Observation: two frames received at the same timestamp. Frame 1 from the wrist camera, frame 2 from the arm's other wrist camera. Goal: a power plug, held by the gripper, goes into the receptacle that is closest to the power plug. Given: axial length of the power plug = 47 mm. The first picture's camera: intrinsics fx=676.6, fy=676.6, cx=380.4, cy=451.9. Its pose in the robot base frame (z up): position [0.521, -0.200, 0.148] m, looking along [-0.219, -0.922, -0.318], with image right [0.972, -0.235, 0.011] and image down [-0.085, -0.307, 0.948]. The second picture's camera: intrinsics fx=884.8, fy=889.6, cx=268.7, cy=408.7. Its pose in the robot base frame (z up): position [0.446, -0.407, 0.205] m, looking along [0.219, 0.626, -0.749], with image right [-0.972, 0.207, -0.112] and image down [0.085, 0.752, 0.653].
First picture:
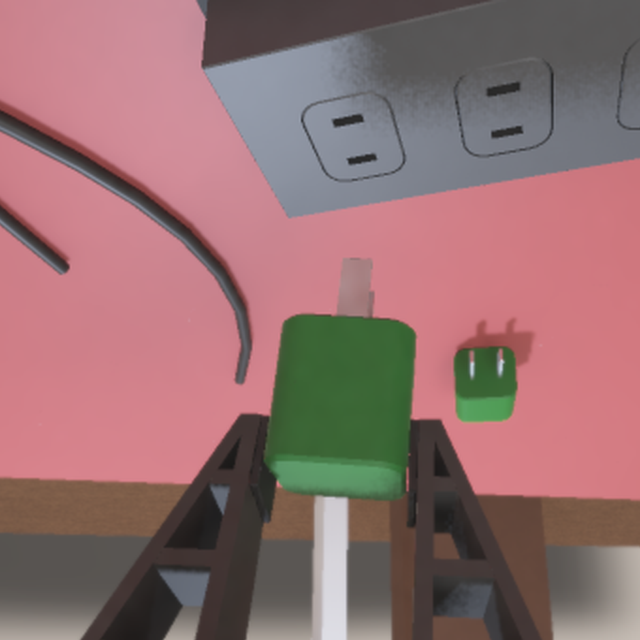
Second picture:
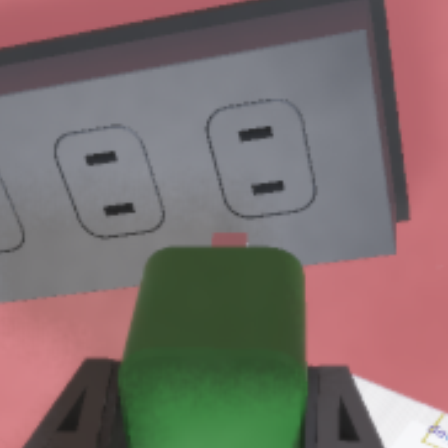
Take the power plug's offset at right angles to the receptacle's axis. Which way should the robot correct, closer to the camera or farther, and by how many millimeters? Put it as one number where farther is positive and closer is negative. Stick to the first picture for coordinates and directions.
+2 mm
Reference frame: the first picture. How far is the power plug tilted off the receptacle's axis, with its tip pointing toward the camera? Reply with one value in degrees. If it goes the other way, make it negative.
+2
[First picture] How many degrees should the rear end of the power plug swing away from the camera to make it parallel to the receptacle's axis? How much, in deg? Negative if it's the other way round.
-2
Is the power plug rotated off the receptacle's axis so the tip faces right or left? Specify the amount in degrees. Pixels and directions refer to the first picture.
5 deg right
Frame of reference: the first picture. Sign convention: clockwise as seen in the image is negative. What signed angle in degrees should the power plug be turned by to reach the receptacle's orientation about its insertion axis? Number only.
12
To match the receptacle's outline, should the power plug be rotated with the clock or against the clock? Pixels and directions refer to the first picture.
against
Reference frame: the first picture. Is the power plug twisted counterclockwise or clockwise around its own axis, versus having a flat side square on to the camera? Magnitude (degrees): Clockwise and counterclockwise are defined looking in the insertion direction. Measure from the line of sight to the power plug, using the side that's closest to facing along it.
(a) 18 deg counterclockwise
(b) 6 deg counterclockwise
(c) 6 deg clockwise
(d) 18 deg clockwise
b
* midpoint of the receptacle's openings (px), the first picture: x=355, y=140
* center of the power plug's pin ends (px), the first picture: x=359, y=275
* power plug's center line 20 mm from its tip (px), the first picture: x=351, y=358
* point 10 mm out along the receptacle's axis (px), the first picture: x=355, y=174
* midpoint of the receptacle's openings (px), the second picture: x=261, y=161
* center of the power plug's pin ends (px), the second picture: x=231, y=265
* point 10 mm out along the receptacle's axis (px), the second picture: x=256, y=182
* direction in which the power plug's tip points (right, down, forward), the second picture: [0.02, -0.64, 0.77]
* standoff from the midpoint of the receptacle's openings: 39 mm
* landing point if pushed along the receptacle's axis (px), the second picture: x=256, y=171
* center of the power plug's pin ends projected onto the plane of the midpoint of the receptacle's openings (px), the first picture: x=359, y=133
